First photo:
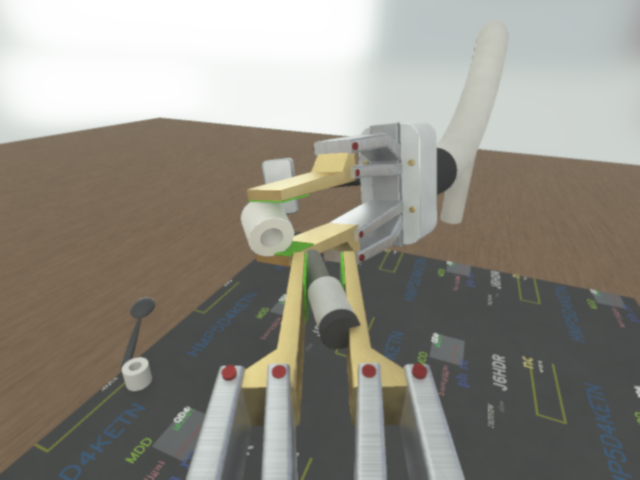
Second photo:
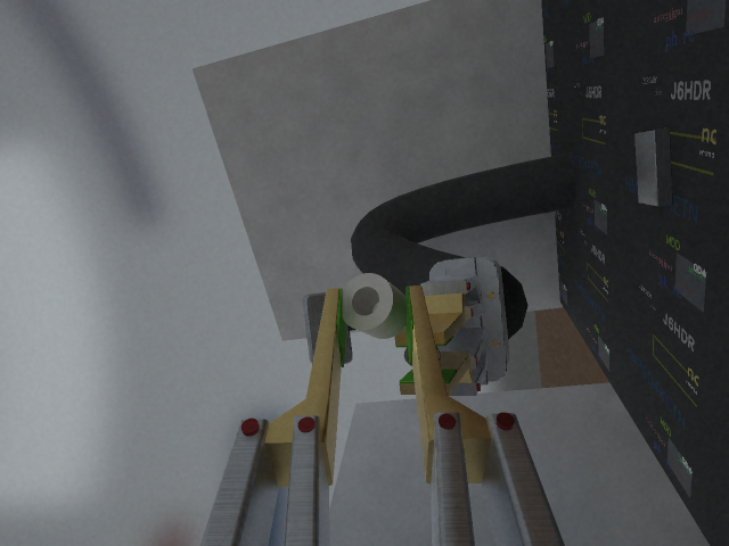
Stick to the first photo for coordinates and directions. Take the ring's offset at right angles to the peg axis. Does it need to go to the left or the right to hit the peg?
right

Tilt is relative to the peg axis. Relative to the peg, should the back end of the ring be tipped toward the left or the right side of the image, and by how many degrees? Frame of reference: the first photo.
Toward the right side, 5 degrees

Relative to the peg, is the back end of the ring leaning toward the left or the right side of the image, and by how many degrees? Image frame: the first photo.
Toward the left side, 5 degrees

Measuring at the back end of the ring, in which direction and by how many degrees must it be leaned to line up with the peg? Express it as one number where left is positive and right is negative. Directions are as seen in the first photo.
-5°

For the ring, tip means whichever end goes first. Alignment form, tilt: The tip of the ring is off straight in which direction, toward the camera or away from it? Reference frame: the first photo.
The tip is off straight by 13° away from the camera.

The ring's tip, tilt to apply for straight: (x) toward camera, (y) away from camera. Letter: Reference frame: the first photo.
x

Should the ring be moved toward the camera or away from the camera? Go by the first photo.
away from the camera

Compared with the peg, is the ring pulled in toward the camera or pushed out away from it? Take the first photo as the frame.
Pulled in

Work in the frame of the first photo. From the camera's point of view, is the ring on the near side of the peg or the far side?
The near side.
